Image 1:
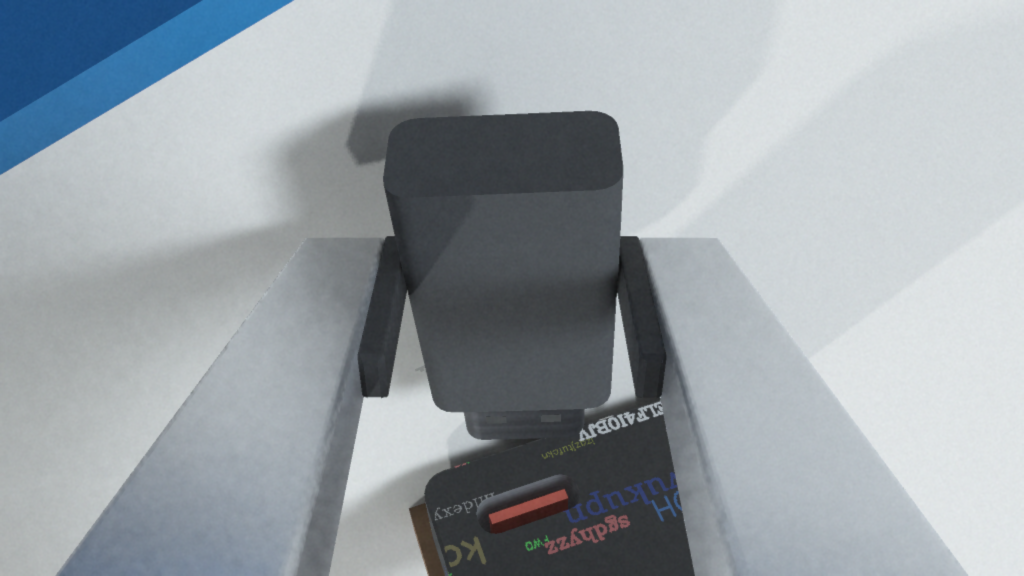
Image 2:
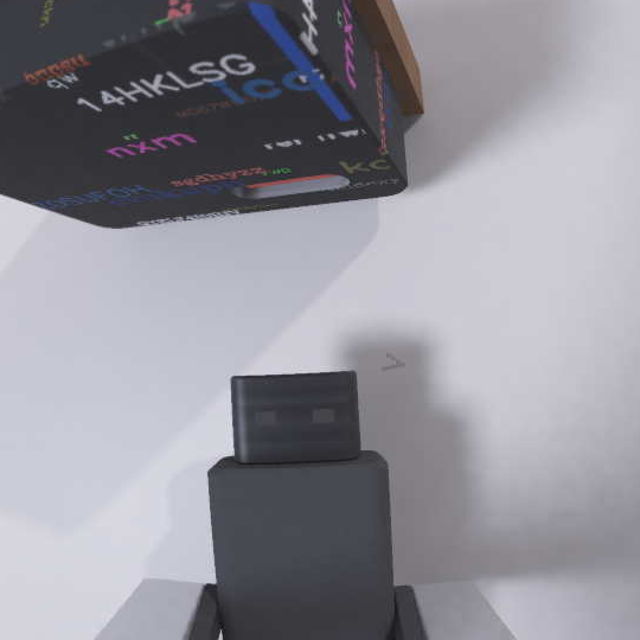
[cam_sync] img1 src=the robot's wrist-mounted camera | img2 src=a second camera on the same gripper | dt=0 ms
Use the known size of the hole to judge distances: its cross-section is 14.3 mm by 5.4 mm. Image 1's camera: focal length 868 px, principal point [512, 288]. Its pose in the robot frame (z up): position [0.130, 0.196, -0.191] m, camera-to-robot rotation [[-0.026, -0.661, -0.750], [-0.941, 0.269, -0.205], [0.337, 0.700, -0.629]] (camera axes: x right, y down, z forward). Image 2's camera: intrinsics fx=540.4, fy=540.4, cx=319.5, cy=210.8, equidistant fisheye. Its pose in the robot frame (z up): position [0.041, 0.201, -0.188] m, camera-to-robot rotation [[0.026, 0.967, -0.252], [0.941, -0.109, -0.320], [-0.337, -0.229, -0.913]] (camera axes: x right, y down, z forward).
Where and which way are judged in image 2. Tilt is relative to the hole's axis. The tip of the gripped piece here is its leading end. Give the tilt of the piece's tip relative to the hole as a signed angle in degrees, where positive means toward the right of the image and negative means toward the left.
-1.6°

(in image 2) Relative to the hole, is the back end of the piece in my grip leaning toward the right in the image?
Yes

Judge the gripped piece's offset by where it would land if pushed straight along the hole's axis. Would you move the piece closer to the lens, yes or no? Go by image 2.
No

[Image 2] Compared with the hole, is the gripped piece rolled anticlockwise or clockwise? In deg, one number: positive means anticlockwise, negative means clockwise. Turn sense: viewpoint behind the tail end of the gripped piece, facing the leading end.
-19.7

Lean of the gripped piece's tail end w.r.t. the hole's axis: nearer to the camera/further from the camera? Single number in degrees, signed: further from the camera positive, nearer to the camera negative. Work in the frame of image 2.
-1.8
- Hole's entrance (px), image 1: [528, 503]
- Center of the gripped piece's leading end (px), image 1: [525, 421]
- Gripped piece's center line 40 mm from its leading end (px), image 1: [503, 162]
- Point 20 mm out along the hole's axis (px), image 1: [526, 422]
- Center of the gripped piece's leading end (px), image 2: [293, 373]
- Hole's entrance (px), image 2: [288, 187]
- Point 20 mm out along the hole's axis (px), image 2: [291, 362]
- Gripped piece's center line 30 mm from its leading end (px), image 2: [308, 625]
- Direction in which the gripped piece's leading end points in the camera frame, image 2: [-0.05, -0.96, 0.28]
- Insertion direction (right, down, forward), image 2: [-0.03, -0.97, 0.25]
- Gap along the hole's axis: 0.0212 m
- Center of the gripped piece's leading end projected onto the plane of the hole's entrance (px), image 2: [289, 185]
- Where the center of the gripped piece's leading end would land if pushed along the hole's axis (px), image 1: [527, 508]
